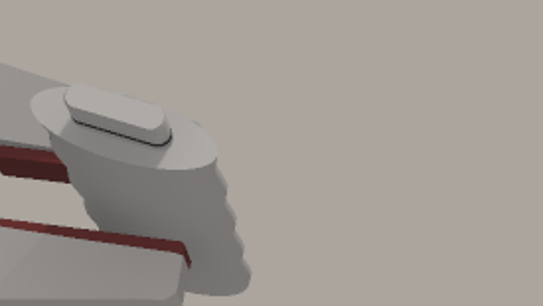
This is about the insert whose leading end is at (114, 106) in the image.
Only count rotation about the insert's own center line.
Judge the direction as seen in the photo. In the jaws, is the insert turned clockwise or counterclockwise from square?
Clockwise
